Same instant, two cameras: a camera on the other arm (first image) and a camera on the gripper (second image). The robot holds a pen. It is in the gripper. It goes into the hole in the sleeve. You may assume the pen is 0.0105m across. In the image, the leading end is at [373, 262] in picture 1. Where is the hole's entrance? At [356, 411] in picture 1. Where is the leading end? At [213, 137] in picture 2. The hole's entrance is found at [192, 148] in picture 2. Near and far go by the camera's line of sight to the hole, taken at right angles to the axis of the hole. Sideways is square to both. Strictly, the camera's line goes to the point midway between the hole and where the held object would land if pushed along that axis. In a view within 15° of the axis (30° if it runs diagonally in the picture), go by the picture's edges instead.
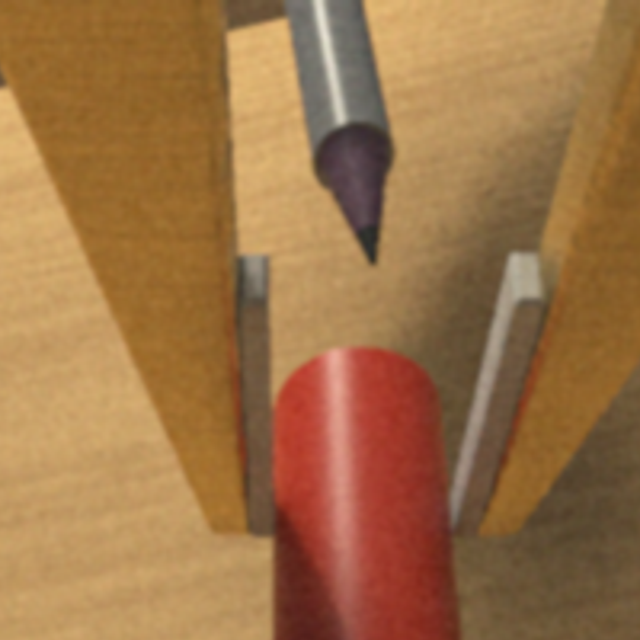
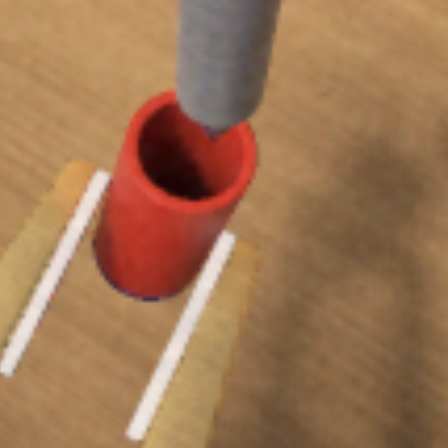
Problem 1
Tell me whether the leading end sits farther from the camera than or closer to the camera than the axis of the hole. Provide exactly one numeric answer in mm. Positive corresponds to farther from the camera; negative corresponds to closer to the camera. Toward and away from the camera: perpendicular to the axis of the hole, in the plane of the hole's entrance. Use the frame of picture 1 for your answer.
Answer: -5.4
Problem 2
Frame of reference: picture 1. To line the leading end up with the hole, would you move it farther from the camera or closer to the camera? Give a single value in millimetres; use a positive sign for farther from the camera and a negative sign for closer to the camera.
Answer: +5.4
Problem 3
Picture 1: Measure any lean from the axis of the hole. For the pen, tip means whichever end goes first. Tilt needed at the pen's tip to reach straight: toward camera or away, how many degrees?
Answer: Toward, 6°
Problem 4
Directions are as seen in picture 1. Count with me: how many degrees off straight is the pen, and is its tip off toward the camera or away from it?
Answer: 6 degrees, away from the camera.
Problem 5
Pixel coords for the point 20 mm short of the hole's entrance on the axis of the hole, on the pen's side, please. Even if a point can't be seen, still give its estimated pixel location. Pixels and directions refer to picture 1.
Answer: [351, 295]
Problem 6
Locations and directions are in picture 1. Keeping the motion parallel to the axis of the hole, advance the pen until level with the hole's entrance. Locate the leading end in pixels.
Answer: [379, 372]
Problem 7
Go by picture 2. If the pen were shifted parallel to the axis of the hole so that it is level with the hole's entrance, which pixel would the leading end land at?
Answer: [190, 188]
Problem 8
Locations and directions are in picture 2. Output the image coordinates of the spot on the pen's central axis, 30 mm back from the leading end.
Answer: [224, 41]
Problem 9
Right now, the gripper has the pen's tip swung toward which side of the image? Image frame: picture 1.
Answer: Right
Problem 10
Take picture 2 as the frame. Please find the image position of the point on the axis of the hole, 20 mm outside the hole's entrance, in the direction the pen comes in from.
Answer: [217, 90]
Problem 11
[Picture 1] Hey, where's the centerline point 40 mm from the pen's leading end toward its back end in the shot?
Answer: [331, 40]
